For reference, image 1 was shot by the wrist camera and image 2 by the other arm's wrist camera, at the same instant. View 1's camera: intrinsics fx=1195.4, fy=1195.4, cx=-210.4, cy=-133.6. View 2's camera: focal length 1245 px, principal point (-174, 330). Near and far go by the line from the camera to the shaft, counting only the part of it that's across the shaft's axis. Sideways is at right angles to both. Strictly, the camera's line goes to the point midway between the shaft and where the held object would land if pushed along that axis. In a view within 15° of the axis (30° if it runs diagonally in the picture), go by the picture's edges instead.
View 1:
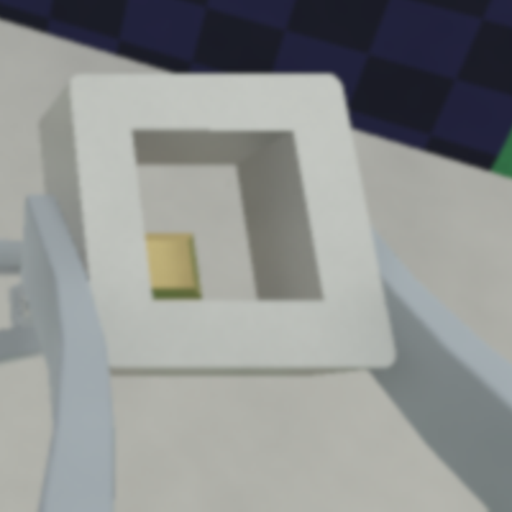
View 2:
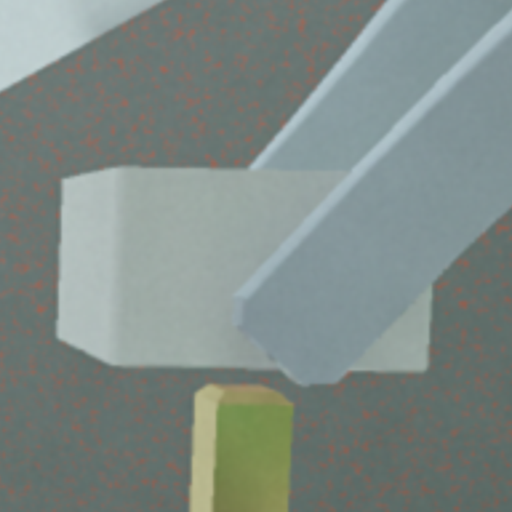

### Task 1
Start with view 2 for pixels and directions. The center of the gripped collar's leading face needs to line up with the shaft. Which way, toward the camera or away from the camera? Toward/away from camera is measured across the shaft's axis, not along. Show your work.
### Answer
View 2: leading end at (222, 353), shaft at (243, 388)
View 1: leading end at (174, 239), shaft at (168, 264)
Let g be the gap along the axis, d the offset away from view 2's camera, and s the offset to the right in view 2
s ≈ -2.3 mm
In view 2 it looks 3.6 mm out along the axis: 0.99 g + 0.12 d = 3.6
In view 1 it looks 2.0 mm out along the axis: 0.31 g + 0.73 d - 0.61 s = 2.0
Solving: g = 3.7 mm, d = -0.8 mm
=> away

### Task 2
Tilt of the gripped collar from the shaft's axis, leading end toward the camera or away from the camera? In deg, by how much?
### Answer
0°

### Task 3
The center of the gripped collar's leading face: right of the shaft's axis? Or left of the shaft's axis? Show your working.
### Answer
Leading end at (222, 353), shaft at (243, 388)
Gap along the axis ≈ 3.7 mm
Pushed straight on, it lands at (220, 387)
Its miss has a component of 22.6 px left
Scale that way ≈ 9.83 px/mm
Offset = 22.6 / 9.83 = 2.3 mm
=> left
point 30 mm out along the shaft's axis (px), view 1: (253, 225)
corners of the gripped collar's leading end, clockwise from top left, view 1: (37, 114), (277, 114), (323, 376), (60, 375)
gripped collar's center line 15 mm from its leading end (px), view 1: (213, 218)
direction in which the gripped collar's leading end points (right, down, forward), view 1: [0.00, 0.43, 0.90]
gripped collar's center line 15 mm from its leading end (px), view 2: (228, 212)
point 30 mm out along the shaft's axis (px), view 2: (256, 104)
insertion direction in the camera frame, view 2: [-0.02, 1.00, 0.08]
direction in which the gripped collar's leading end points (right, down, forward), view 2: [-0.02, 1.00, 0.08]
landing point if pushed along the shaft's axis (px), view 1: (165, 243)
